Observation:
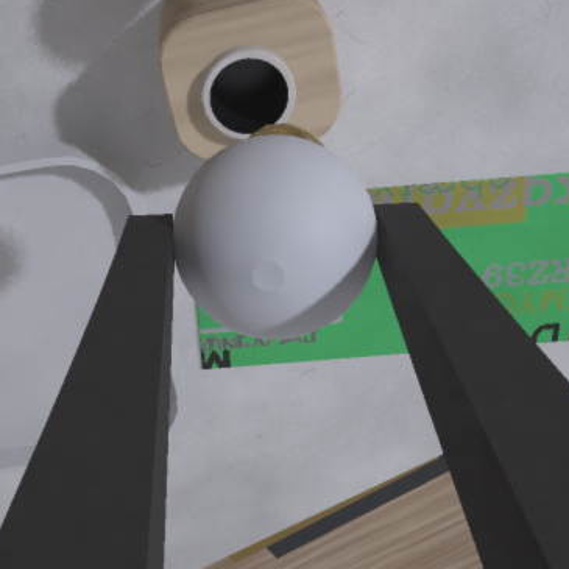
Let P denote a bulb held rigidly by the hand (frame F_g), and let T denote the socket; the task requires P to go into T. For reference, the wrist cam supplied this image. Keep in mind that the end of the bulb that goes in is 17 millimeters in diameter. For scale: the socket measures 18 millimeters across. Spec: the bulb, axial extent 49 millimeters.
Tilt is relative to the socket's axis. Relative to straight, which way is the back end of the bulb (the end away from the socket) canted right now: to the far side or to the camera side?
Camera side

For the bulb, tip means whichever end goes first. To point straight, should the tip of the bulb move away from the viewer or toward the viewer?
toward

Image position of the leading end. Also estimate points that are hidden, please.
(283, 168)

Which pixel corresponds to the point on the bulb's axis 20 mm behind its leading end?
(278, 203)

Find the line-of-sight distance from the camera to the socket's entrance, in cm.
19.7 cm

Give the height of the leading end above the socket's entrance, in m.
0.0465

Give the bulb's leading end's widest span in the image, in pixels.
87

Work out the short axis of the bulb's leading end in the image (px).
83

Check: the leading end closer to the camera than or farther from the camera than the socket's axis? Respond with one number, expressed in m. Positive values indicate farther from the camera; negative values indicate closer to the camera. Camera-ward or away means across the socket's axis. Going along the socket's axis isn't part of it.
-0.0025

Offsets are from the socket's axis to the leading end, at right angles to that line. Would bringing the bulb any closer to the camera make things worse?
Yes

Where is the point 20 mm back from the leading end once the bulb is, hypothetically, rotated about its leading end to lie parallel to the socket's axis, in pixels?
(298, 220)

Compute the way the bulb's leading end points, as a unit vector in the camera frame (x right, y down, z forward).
[0.13, -0.37, 0.92]

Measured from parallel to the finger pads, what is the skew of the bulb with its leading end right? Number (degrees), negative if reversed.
+7

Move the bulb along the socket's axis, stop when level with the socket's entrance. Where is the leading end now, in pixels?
(259, 82)

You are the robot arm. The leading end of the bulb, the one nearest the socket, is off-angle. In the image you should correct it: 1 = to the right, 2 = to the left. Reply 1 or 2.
2

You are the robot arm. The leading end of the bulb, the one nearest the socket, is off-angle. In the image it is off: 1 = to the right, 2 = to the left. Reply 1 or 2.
1

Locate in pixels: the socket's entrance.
(249, 97)
